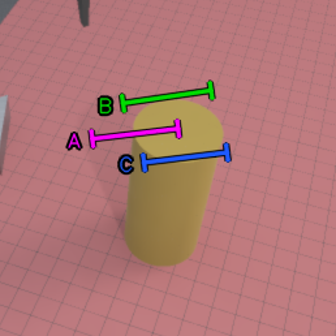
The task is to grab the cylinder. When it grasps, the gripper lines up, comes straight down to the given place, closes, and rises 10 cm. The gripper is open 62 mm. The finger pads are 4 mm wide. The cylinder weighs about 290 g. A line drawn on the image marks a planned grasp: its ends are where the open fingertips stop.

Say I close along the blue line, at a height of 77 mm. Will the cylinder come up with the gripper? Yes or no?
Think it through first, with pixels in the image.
Open fingertips: [144, 162] and [227, 152]
Way in: a finger hits the cylinder at [147, 121].
Answer: No
